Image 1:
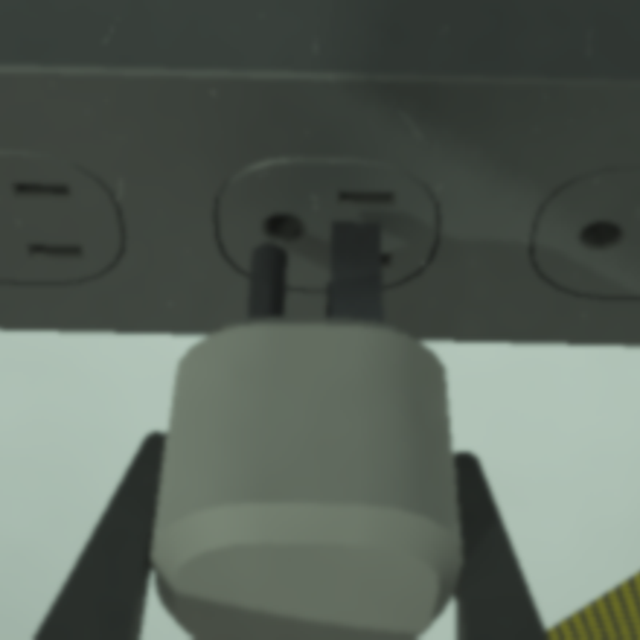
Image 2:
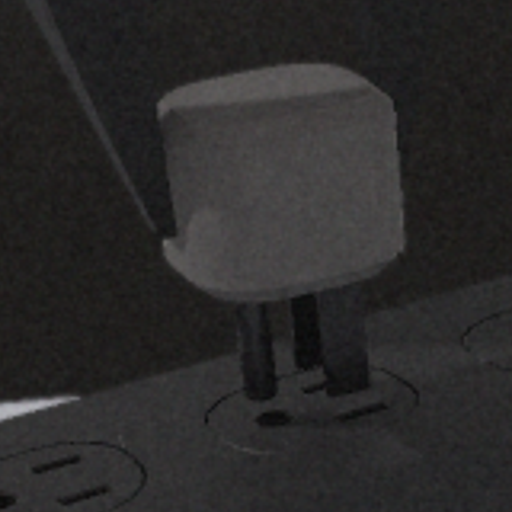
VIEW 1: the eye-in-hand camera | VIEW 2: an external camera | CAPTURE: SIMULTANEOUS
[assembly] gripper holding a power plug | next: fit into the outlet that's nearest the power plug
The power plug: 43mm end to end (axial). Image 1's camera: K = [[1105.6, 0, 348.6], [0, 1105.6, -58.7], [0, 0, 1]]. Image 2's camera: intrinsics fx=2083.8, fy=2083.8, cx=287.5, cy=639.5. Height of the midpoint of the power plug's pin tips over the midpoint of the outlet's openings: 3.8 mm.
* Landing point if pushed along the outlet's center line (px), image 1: (315, 230)
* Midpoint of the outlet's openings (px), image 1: (327, 229)
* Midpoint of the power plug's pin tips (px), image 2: (299, 387)
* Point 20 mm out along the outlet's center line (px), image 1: (320, 363)
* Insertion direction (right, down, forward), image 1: [0.02, -0.60, 0.80]
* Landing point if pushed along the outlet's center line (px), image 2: (302, 411)
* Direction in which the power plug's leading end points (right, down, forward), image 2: [0.11, 0.87, 0.48]
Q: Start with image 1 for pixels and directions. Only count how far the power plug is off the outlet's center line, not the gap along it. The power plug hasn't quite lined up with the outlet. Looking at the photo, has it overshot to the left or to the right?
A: It has overshot to the left.
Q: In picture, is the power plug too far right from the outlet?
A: No
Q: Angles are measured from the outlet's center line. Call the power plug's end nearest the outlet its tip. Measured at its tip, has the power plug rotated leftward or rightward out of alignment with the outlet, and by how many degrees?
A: Leftward, 2°
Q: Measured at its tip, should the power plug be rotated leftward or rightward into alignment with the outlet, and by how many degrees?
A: Rightward, 2°
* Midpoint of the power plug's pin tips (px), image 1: (314, 253)
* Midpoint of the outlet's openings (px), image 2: (311, 407)
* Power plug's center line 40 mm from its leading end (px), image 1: (306, 572)
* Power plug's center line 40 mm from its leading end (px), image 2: (269, 114)
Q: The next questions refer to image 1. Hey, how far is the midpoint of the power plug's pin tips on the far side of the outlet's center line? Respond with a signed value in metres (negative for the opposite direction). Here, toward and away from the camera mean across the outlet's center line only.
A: 0.000
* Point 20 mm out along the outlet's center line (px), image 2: (294, 278)
